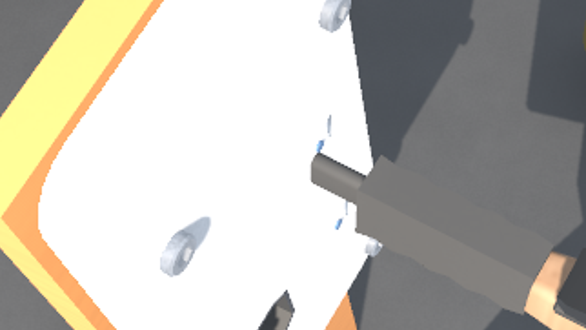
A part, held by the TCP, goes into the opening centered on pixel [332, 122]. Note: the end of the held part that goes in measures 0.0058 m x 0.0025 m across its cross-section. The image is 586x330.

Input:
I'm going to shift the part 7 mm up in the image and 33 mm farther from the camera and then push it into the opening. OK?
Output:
No. Twist the part 10 degrees counterclockwise, as seen from its back end. Then make that move, and slide it straight in.

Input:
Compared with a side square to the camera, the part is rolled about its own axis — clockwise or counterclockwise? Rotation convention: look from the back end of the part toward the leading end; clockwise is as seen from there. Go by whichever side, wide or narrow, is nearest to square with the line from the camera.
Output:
clockwise
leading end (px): (314, 167)
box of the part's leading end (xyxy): [309, 151, 319, 182]
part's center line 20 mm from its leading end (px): (448, 235)
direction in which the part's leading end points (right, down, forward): [-0.89, -0.45, 0.10]
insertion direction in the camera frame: [-0.89, -0.45, 0.12]
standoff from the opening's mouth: 10 mm
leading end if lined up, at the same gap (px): (391, 152)
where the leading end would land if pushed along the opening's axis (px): (246, 132)
